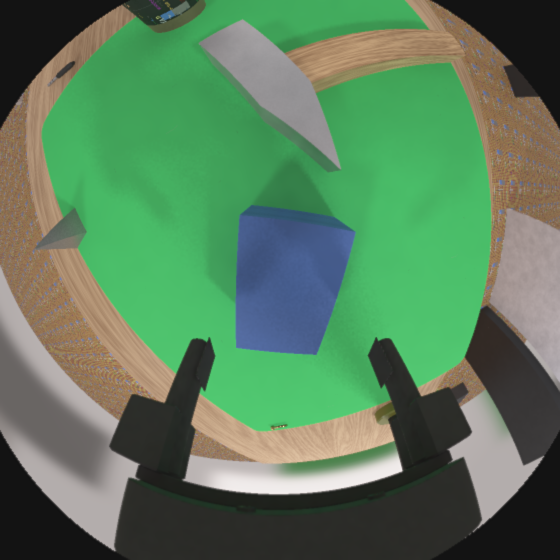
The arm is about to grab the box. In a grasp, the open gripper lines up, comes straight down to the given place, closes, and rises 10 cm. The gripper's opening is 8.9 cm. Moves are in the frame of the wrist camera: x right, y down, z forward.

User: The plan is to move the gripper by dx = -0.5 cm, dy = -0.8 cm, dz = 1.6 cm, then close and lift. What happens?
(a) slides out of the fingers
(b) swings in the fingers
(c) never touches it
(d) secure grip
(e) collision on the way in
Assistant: c

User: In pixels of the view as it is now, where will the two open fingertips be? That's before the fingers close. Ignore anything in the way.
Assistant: (213, 325) and (355, 326)

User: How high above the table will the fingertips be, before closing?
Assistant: 5.2 cm

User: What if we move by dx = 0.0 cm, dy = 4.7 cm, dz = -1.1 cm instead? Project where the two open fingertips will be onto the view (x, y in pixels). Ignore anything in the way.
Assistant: (216, 424) and (367, 421)

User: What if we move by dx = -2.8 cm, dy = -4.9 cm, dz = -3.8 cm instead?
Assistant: (121, 248) and (353, 247)

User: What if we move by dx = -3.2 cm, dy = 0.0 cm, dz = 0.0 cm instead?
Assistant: (163, 341) and (317, 350)

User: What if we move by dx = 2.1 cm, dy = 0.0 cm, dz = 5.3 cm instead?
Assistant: (259, 326) and (366, 324)

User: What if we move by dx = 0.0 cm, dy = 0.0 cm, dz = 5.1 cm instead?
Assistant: (233, 326) and (344, 327)

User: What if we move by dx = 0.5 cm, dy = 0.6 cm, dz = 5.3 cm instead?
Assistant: (241, 333) and (349, 333)

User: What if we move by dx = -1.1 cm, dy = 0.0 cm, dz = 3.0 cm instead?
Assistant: (212, 332) and (339, 334)
